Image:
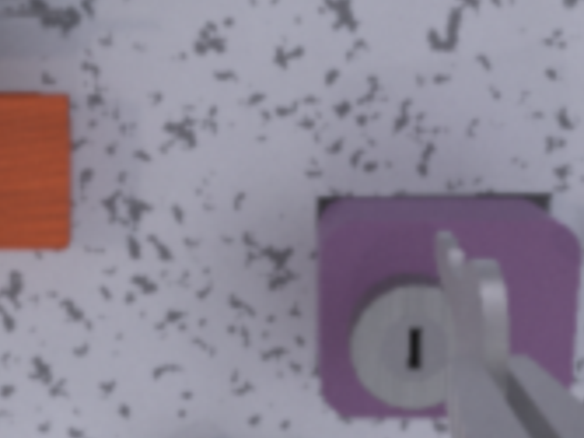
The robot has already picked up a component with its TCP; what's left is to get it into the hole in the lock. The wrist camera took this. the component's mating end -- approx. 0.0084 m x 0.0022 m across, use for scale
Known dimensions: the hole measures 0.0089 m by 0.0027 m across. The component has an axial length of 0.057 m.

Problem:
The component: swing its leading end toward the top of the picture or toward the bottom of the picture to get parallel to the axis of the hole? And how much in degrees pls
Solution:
11° down

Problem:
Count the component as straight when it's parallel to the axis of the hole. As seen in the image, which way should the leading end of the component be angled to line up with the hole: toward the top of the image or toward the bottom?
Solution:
bottom

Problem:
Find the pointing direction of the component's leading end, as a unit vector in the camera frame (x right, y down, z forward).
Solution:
[0.00, -0.45, 0.89]

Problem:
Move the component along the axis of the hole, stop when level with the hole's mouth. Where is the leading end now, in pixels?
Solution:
x=425, y=217

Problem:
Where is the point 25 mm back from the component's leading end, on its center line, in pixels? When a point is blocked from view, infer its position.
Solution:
x=461, y=295

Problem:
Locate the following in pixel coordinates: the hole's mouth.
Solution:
x=415, y=349

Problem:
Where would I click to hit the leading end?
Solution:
x=442, y=238

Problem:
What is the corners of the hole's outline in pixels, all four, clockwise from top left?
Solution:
x=409, y=328, x=422, y=328, x=420, y=369, x=407, y=369

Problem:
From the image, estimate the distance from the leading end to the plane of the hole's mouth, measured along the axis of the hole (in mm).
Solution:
25

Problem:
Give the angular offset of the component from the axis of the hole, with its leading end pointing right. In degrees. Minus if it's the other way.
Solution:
0

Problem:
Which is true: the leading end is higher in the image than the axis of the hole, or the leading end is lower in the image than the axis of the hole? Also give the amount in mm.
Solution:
27 mm higher

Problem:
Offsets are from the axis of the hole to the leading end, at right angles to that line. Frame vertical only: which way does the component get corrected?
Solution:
Toward the bottom
